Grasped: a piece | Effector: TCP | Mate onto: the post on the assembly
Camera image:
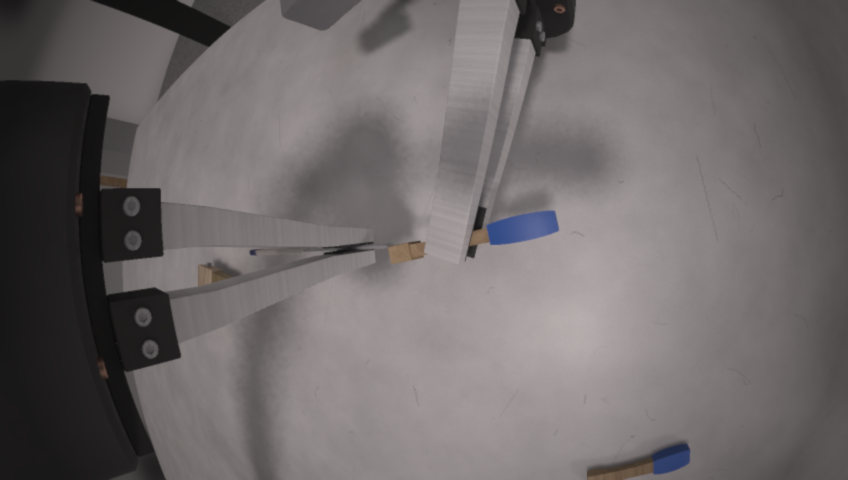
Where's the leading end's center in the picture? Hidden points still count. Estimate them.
(396, 254)
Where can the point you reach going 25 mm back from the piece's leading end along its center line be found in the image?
(455, 242)
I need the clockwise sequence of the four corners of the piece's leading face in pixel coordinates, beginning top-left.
(387, 246), (400, 244), (404, 261), (390, 264)
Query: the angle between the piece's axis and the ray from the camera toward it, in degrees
58
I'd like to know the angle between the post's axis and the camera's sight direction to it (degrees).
56
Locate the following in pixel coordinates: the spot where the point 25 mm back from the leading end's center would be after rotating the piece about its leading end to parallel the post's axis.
(455, 252)
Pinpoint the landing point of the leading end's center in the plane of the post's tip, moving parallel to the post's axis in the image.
(391, 254)
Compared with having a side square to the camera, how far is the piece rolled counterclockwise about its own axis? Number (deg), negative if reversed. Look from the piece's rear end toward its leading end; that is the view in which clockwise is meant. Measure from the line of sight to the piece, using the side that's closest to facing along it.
0
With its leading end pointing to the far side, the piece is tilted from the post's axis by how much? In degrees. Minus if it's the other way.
-1
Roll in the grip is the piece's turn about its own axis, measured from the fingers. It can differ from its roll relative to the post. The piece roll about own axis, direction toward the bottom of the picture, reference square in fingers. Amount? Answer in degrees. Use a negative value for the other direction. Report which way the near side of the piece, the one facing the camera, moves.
0
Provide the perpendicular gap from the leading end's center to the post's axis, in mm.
3.3
